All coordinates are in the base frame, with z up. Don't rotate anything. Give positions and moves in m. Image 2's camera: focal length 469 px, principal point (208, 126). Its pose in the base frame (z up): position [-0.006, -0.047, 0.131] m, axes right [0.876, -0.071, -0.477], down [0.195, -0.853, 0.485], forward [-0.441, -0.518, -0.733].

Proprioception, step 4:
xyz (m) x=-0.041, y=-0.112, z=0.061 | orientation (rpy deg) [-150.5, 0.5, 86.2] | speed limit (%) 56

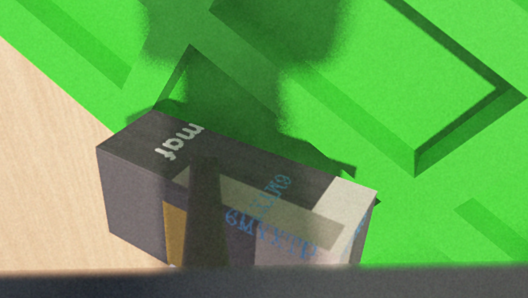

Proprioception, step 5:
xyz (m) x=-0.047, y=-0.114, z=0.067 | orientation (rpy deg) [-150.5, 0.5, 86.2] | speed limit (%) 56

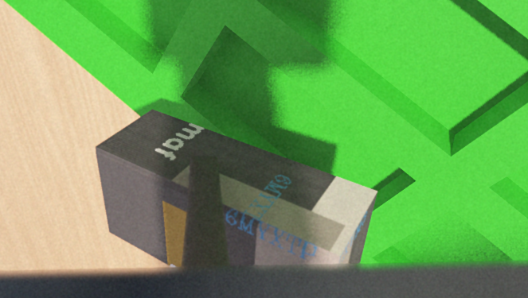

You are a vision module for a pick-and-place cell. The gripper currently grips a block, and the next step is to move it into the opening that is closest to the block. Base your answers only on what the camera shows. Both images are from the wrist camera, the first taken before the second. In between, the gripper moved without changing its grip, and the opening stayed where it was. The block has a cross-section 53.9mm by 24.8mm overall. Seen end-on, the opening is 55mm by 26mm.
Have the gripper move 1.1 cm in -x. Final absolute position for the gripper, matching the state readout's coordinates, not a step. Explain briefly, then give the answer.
Now at x=-0.047, y=-0.114, z=0.067
Move by x=-0.011, y=0.000, z=0.000
x: -0.047 - 0.011 = -0.058
y: -0.114 + 0.000 = -0.114
z: 0.067 + 0.000 = 0.067
Answer: x=-0.058, y=-0.114, z=0.067

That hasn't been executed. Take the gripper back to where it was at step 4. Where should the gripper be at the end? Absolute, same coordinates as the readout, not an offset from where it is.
x=-0.041, y=-0.112, z=0.061

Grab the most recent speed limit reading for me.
56%
